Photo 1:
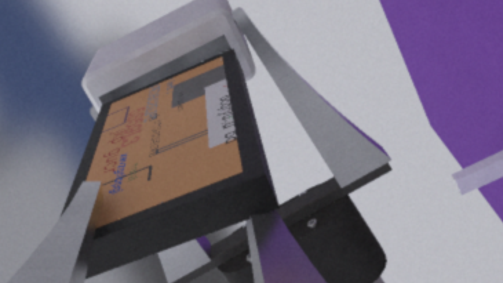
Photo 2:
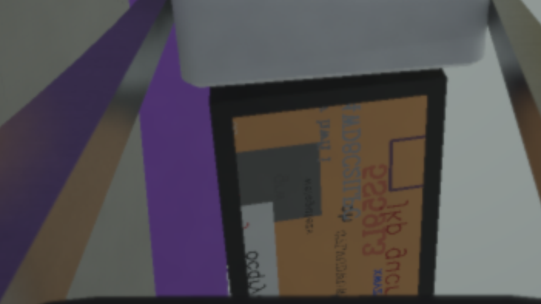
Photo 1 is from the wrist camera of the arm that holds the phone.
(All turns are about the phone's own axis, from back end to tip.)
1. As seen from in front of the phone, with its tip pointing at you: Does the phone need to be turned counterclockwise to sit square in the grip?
Yes
